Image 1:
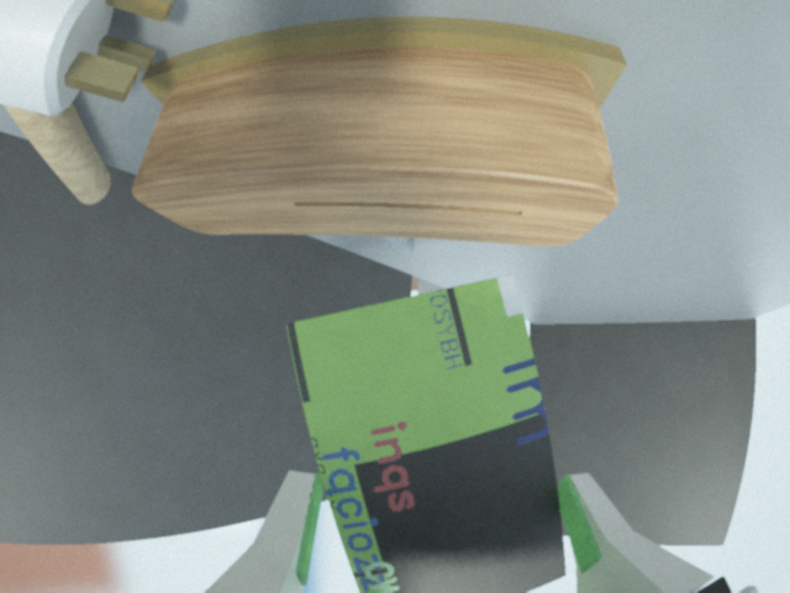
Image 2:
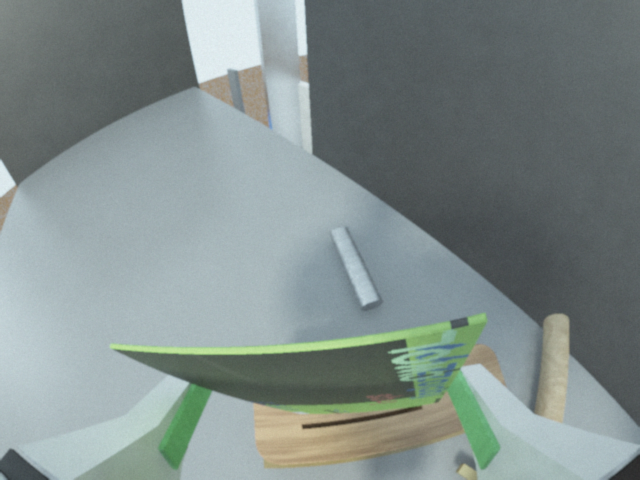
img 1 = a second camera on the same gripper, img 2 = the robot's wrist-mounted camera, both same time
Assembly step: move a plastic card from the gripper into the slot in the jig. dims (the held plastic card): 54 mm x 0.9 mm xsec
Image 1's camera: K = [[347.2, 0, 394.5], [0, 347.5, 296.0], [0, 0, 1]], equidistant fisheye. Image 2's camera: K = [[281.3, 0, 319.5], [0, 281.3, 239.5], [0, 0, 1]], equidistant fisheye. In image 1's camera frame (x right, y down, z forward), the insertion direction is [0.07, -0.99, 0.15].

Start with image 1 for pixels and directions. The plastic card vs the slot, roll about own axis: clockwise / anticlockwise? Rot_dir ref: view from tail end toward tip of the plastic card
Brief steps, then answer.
Across its tip, its midline runs from (292, 322) to (506, 275)
Matched to the slot, that would run from (296, 323) to (510, 272)
So it's rolled about 7° clockwise
So: clockwise
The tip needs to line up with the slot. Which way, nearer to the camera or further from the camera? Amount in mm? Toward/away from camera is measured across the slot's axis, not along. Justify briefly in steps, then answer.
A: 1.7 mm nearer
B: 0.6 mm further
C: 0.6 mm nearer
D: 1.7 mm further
Tip at (402, 298), slot at (405, 205)
Gap along the axis ≈ 21.7 mm
Pushed straight in, it lands at (409, 208)
Its miss has a component of 2.9 px further from the camera
Scale that way ≈ 1.68 px/mm
Offset = 2.9 / 1.68 = 1.7 mm
So: A
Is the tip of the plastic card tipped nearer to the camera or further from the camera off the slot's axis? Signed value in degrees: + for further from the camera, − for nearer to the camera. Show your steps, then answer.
If it were straight, the plastic card would be seen about 81° from end-on
It's seen about 81° from end-on
Its tail end leans 81 - 81 = 0°
So: 0
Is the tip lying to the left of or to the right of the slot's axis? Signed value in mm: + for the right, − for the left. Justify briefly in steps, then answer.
Tip at (402, 298), slot at (405, 205)
Gap along the axis ≈ 21.7 mm
Pushed straight in, it lands at (409, 208)
Its miss has a component of 4.2 px to the right
Scale that way ≈ 4.21 px/mm
Offset = 4.2 / 4.21 = 1.0 mm
So: +1.0
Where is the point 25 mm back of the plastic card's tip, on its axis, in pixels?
(428, 407)
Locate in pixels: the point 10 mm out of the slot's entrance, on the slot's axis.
(402, 245)
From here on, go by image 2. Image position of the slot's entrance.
(363, 419)
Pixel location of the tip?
(367, 410)
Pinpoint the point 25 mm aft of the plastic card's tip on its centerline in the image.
(352, 405)
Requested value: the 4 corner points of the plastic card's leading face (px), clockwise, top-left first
(304, 411), (434, 400), (435, 403), (304, 414)
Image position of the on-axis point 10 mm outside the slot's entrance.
(366, 417)
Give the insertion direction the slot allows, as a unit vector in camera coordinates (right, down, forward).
[0.03, 0.66, 0.75]
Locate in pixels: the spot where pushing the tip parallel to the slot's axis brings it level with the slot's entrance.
(361, 415)
